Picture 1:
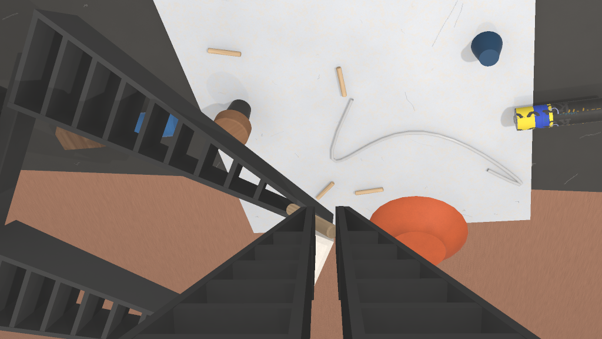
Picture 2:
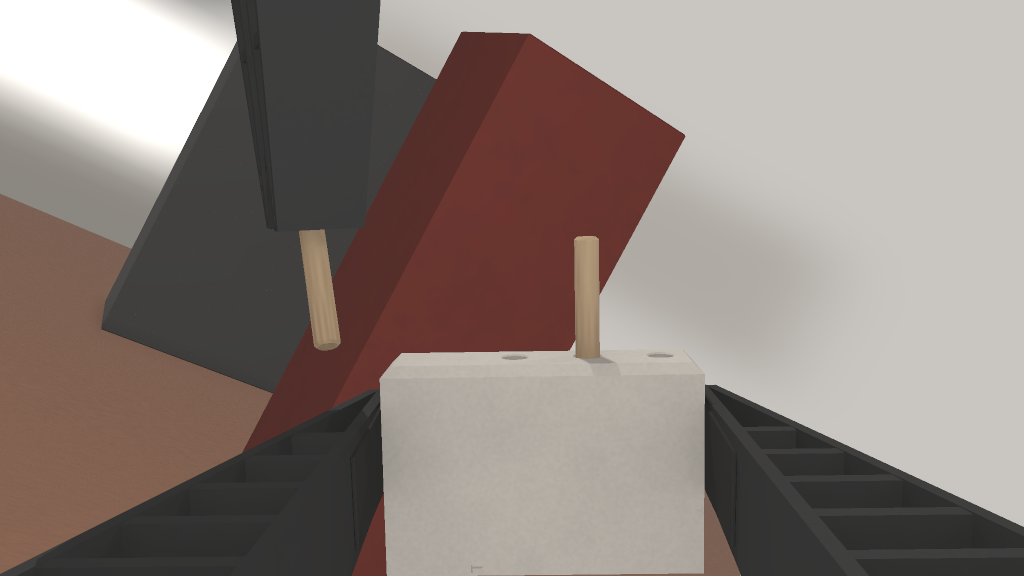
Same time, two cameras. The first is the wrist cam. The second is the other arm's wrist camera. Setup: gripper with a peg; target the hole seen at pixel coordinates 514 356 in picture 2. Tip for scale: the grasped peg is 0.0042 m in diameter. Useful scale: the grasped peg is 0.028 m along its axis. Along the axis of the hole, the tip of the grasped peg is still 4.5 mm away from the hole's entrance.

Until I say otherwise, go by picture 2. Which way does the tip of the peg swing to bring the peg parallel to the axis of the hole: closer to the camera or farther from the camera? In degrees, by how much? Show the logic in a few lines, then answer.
If it were straight, the peg would be seen about 80° from end-on
It's seen about 110° from end-on
Its tail end leans 110 - 80 = 30° farther from the camera, so its tip points closer to the camera
So: farther, 30°

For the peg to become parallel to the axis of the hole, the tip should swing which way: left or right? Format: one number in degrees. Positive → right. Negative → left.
-8

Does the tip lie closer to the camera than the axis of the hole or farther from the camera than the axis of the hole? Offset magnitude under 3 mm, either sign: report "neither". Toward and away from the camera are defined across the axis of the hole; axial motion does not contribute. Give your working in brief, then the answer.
Picture 2: tip at (327, 346), hole at (514, 356)
Picture 1: tip at (291, 209), hole at (293, 290)
Let g be the gap along the axis, d the offset away from picture 2's camera, and s the offset to the right in picture 2
s ≈ -30.7 mm
In picture 2 it looks 2.2 mm out along the axis: 0.98 g + 0.19 d + 0.02 s = 2.2
In picture 1 it looks -4.1 mm across the axis (right is positive): 0.99 d - 0.14 s = -4.1
Solving: g = 4.5 mm, d = -8.5 mm
So: closer

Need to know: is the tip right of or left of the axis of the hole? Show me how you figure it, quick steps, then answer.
Tip at (327, 346), hole at (514, 356)
Gap along the axis ≈ 4.5 mm
Pushed straight in, it lands at (329, 374)
Its miss has a component of 186.1 px left
Scale that way ≈ 6.07 px/mm
Offset = 186.1 / 6.07 = 30.7 mm
So: left
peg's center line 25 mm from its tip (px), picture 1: (329, 229)
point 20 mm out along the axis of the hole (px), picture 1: (289, 317)
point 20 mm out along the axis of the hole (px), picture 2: (512, 241)
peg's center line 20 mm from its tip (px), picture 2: (312, 235)
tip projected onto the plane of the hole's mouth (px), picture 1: (291, 205)
